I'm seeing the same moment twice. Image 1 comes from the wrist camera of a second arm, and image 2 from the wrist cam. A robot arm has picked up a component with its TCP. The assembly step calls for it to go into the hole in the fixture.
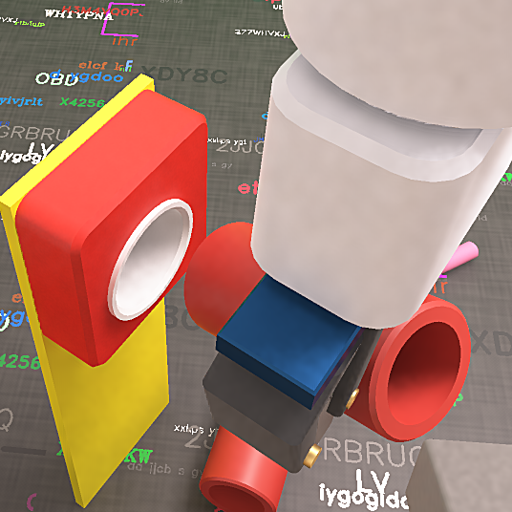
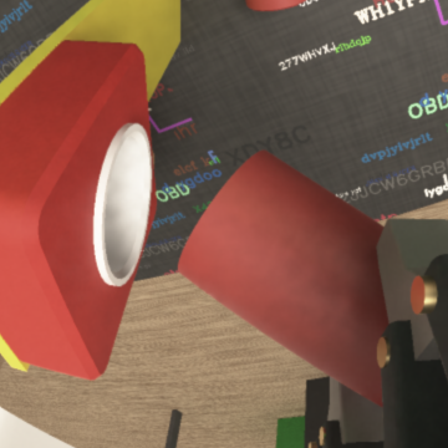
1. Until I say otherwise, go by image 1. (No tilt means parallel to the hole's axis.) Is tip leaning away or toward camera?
away
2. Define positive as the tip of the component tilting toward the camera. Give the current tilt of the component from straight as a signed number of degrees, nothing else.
-29
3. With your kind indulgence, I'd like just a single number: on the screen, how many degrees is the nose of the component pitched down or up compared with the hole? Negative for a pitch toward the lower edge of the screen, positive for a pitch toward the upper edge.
-2°
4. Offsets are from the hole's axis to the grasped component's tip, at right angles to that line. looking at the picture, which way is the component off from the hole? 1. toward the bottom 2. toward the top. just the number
2
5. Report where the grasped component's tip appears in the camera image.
(231, 278)
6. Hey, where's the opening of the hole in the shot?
(154, 261)
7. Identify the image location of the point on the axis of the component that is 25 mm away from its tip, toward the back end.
(292, 308)
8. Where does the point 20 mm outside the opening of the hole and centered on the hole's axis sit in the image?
(212, 294)
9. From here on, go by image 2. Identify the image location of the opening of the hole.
(130, 205)
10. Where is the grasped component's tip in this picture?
(224, 213)
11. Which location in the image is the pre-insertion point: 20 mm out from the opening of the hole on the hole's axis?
(215, 216)
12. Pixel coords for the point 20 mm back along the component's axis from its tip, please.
(303, 266)
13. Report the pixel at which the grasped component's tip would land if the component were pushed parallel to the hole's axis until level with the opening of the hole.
(122, 200)
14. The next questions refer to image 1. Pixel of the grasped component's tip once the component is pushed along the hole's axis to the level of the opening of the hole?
(165, 241)
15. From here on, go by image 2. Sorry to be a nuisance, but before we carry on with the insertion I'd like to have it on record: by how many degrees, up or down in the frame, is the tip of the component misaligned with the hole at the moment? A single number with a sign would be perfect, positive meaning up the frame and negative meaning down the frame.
+28°
